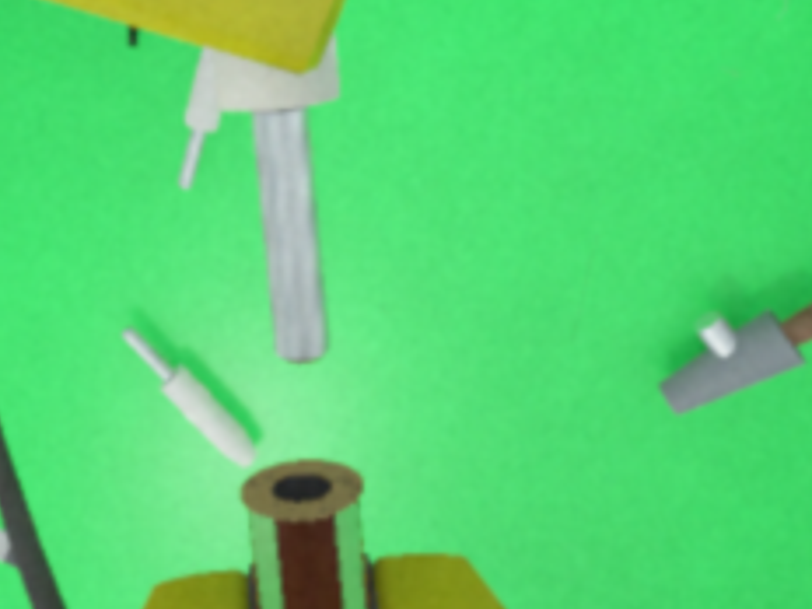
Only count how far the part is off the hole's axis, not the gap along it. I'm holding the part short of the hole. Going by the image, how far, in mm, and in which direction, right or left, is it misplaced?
1 mm, right

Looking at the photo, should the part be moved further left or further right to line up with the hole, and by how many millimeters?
Further left, 1 mm

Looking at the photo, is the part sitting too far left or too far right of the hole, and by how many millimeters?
Too far right, 1 mm
